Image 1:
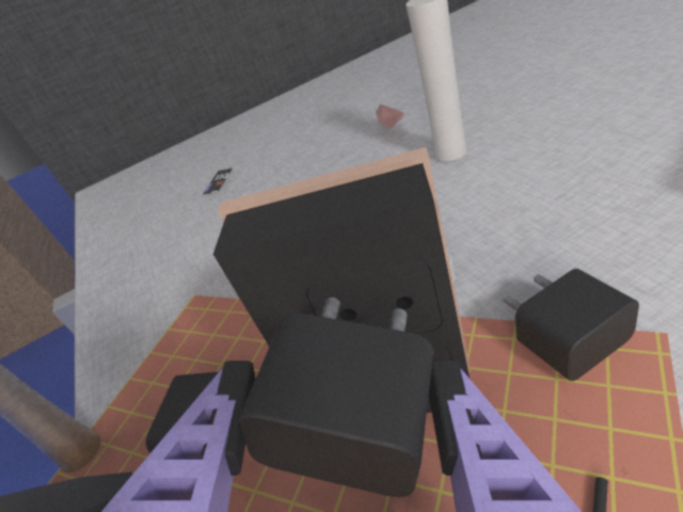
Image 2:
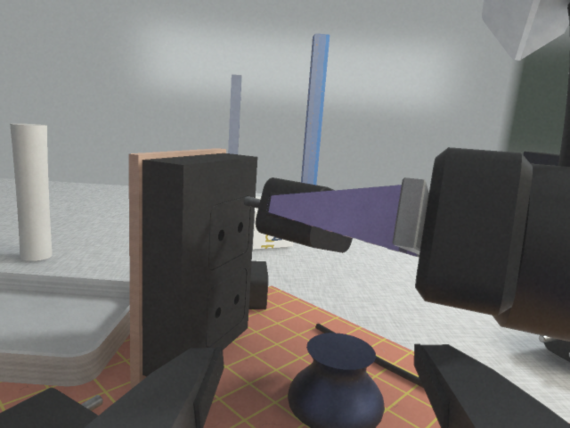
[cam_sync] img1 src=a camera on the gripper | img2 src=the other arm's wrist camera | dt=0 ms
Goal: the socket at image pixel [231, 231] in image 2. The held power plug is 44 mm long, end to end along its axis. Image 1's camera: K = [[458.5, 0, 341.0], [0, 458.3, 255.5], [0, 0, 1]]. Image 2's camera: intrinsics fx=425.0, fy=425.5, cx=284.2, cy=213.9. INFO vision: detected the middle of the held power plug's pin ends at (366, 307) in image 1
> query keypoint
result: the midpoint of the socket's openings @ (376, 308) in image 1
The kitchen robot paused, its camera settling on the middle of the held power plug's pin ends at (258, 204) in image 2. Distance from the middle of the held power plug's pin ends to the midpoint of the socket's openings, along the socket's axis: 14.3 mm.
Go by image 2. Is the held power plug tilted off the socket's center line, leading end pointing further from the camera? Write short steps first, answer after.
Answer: If it were straight, the held power plug would be seen about 64° from end-on
It's seen about 51° from end-on
Its tail end leans 64 - 51 = 13° nearer to the camera, so its leading end points further from the camera
=> yes
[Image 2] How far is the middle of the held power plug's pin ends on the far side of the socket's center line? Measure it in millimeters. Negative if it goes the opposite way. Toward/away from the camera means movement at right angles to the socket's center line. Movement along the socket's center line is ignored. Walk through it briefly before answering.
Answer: Image 2: leading end at (258, 204), socket at (231, 231)
Image 1: leading end at (366, 307), socket at (376, 308)
Let g be the gap along the axis, d the offset away from image 2's camera, and s the offset downward in image 2
s ≈ -15.5 mm
In image 2 it looks 10.4 mm out along the axis: 0.88 g + 0.48 d + 0.02 s = 10.4
In image 1 it looks -2.8 mm across the axis (right is positive): 1.0 d - 0.08 s = -2.8
Solving: g = 14.4 mm, d = -4.0 mm
=> -4.0
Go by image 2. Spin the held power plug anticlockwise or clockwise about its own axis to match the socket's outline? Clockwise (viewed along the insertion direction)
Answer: anticlockwise
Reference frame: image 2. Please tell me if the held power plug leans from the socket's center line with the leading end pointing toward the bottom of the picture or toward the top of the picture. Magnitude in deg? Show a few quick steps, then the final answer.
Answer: Leading end at (258, 204)
10 mm back along its center line: (274, 208)
If it were straight, that would be at (277, 207)
The difference has a component of 1.3 px toward the bottom of the picture
At about 2.1 px/mm, that's 1.3 / 2.1 = 0.6 mm
Its tail end leans asin(0.6 / 10) = 3° that way, so its leading end points toward the top of the picture
=> 3° up
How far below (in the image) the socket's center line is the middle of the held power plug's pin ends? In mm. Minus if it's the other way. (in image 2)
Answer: -15.5
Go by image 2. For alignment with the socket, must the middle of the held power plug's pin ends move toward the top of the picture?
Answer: no
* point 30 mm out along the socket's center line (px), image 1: (382, 386)
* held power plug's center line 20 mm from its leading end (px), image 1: (350, 365)
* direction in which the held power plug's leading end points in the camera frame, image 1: [0.23, -0.66, 0.71]
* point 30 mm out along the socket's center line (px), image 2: (285, 241)
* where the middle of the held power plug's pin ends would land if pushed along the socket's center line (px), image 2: (232, 200)
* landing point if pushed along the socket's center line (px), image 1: (363, 273)
